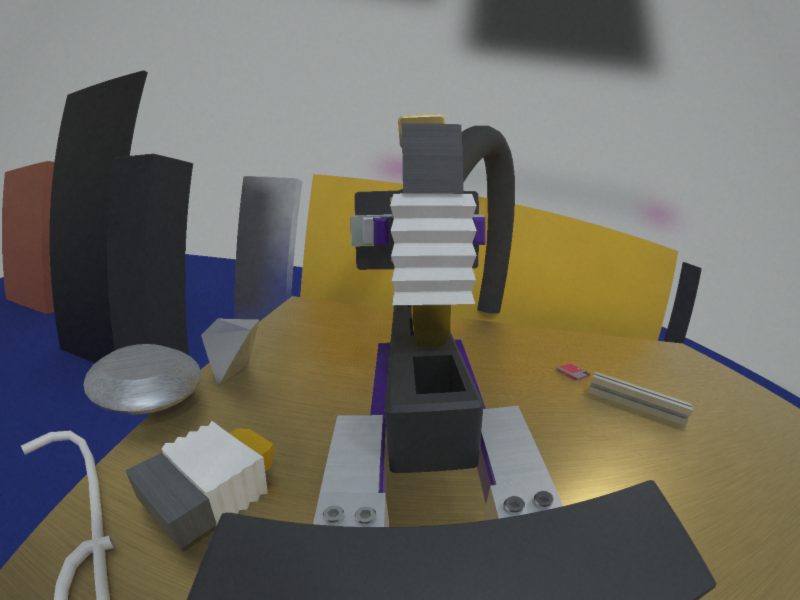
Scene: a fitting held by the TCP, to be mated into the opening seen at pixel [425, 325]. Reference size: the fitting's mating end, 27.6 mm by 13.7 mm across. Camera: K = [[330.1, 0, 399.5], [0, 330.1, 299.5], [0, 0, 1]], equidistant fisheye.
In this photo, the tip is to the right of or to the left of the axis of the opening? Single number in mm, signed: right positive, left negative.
1.6
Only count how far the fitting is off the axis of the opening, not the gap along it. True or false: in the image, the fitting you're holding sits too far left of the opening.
False
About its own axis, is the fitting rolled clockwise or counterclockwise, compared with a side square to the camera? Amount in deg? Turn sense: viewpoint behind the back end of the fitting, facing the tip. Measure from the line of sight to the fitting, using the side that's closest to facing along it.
4 degrees counterclockwise
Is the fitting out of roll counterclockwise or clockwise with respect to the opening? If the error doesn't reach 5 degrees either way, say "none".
none
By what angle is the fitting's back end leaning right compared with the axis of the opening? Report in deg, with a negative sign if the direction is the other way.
2
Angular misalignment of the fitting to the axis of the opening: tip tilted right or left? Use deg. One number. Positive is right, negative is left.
-2
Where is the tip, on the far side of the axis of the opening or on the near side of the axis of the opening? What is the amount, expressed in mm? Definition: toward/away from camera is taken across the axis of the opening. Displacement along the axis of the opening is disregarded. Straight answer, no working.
18.0 mm to the near side
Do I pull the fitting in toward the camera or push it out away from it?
Push it out away from the camera, 18.0 mm.
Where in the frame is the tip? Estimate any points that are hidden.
(429, 337)
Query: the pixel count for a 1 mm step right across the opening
2.1
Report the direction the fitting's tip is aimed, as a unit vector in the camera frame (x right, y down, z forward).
[0.02, 0.98, 0.21]
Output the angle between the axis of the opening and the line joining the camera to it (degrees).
73
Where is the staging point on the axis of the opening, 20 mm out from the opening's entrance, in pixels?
(424, 283)
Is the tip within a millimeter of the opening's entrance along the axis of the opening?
Yes
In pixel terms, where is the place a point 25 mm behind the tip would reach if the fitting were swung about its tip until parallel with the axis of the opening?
(427, 277)
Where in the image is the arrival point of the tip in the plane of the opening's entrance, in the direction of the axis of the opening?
(429, 338)
